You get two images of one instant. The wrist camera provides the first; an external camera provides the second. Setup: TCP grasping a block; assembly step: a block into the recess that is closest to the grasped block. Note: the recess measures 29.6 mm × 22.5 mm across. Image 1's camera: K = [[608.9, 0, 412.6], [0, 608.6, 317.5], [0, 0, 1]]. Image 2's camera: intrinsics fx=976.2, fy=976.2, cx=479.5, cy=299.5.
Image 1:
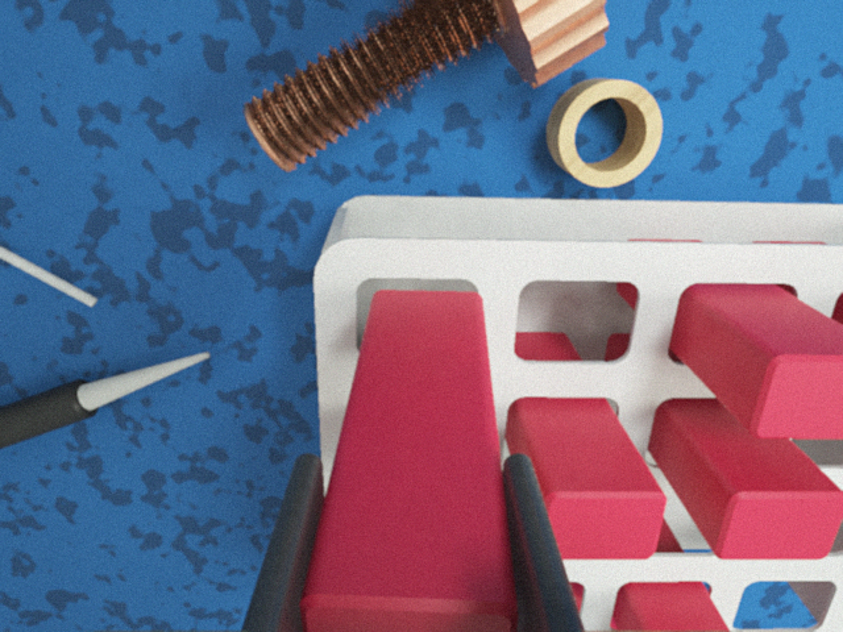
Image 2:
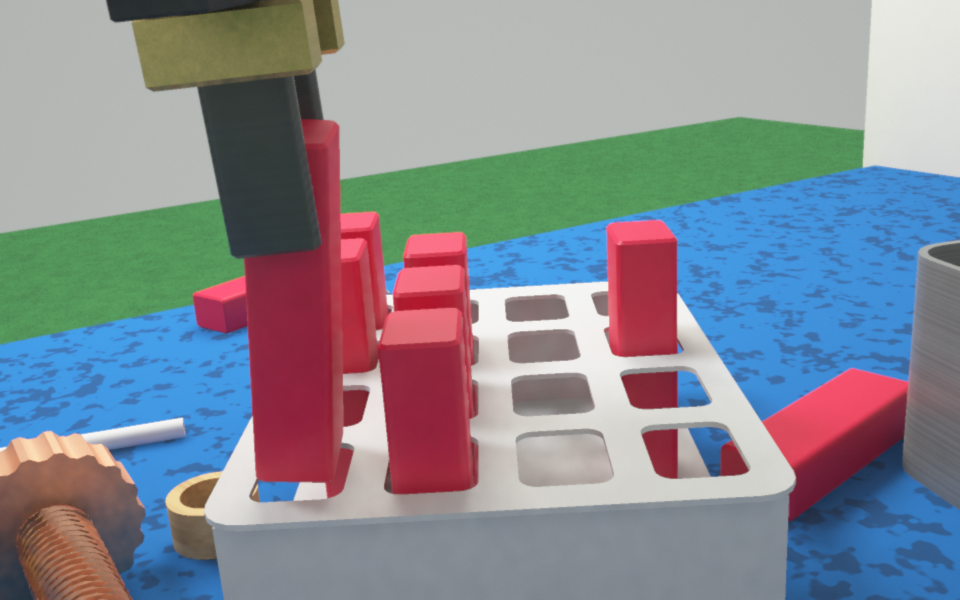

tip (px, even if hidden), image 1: [427, 324]
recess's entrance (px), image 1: [416, 321]
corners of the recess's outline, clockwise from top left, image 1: [355, 277], [480, 278], [474, 363], [356, 362]
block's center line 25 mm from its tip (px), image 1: [423, 384]
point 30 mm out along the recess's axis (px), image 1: [421, 382]
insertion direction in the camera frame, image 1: [-0.03, -0.39, 0.92]
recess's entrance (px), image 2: [304, 470]
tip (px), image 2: [301, 456]
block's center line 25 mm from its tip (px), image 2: [298, 365]
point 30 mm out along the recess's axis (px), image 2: [289, 357]
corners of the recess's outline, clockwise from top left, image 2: [270, 446], [356, 441], [341, 498], [245, 503]
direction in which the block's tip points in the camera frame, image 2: [-0.04, 0.93, 0.37]
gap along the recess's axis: 2.9 mm
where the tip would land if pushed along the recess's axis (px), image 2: [302, 466]
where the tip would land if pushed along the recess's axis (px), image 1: [426, 319]

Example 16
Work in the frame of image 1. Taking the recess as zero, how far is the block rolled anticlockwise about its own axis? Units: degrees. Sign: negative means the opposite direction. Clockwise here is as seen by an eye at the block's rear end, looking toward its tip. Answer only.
1.4

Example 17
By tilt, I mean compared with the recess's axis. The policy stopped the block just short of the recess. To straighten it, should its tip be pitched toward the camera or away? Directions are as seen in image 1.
Its tip should be pitched away from the camera.

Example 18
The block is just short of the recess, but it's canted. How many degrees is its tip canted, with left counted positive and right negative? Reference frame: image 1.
-4.9°

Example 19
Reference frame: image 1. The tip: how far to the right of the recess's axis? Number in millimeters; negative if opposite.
2.4

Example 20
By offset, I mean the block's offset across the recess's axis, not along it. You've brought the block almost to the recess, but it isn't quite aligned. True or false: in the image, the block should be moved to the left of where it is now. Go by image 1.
True

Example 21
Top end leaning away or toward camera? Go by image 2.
toward

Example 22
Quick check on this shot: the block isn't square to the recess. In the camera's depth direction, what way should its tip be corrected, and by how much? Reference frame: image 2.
Toward the camera, 5.5°
